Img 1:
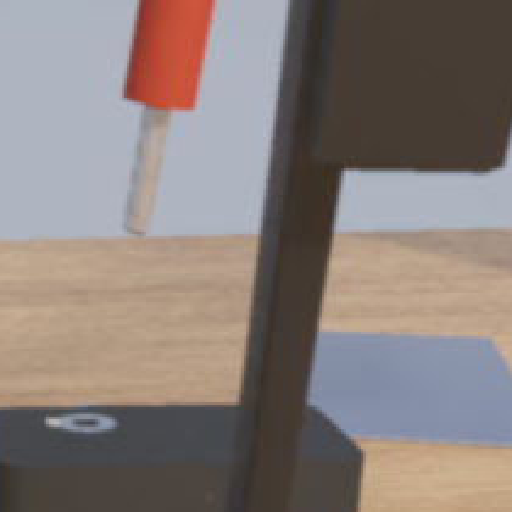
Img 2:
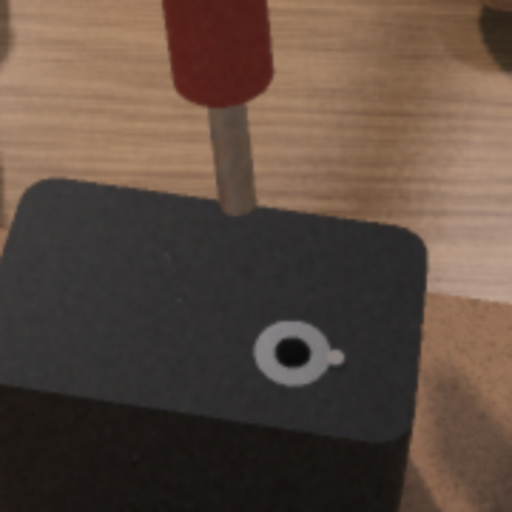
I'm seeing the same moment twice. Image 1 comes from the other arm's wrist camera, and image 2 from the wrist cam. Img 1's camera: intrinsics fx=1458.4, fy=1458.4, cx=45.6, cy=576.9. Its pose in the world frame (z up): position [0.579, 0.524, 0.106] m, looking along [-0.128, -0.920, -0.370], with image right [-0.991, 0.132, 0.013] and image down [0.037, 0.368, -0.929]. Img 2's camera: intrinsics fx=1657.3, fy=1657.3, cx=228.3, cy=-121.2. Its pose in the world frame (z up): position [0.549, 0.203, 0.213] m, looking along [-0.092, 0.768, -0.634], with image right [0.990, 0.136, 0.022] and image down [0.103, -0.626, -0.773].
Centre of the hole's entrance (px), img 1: [85, 423]
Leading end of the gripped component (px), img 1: [135, 232]
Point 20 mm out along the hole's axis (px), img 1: [89, 287]
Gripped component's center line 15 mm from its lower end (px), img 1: [154, 124]
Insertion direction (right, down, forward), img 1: [-0.01, 0.93, 0.37]
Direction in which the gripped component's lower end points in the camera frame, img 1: [-0.15, 0.89, 0.44]
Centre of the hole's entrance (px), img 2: [292, 352]
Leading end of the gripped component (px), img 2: [238, 206]
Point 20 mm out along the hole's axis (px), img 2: [301, 244]
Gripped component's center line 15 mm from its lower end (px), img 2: [225, 97]
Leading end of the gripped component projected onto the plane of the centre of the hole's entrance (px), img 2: [232, 359]
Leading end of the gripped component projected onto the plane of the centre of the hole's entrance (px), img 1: [128, 418]
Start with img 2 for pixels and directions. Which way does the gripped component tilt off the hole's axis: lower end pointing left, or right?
Right
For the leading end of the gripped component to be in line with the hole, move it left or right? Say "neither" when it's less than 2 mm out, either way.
Right
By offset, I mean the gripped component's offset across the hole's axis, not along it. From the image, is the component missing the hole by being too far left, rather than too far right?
Yes
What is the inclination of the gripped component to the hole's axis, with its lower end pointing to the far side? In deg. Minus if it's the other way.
-6
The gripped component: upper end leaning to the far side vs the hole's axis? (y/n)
Yes
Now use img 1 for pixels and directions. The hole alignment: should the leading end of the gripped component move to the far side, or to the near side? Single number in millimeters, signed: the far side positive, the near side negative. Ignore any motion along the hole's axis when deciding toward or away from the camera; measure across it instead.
-3
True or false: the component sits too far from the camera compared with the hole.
True
